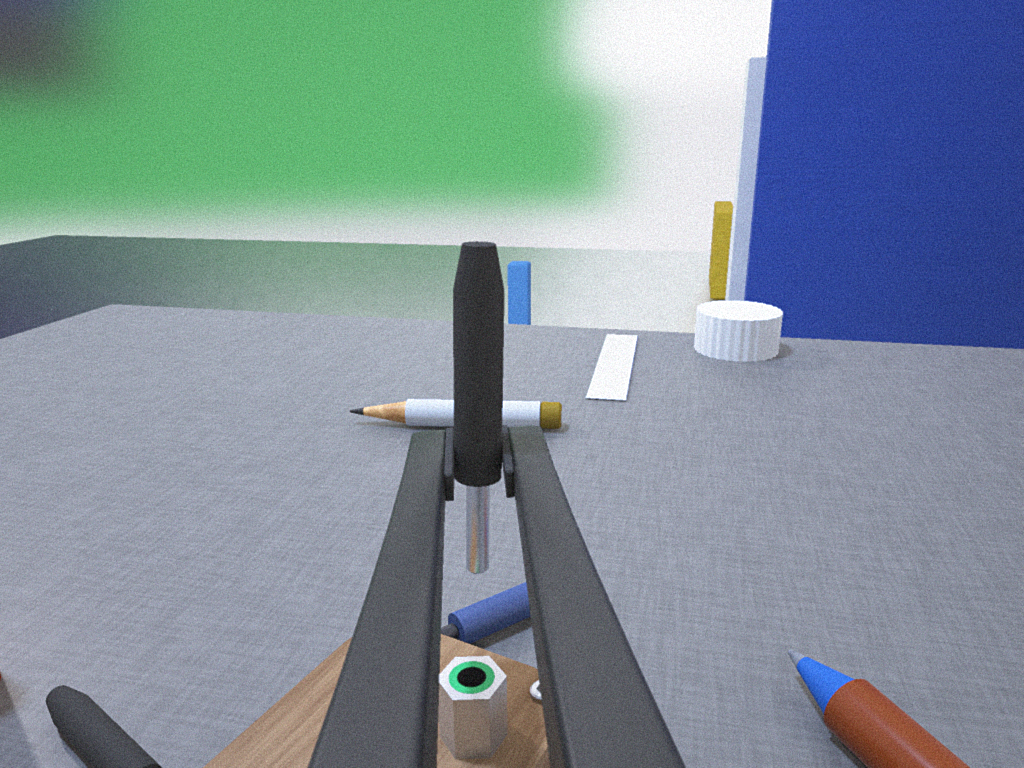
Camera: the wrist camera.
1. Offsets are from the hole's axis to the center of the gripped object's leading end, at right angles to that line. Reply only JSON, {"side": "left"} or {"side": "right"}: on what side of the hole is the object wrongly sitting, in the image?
{"side": "right"}
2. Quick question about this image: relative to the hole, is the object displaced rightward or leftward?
It's displaced rightward.
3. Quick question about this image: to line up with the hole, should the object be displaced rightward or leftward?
It should be displaced leftward.
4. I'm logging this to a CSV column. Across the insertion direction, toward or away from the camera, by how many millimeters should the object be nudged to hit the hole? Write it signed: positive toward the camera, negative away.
16
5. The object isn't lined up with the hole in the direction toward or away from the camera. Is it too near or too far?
Too far
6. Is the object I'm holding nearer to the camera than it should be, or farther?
It's farther than it should be.
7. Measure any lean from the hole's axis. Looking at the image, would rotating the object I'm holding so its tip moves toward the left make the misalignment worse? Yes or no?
Yes
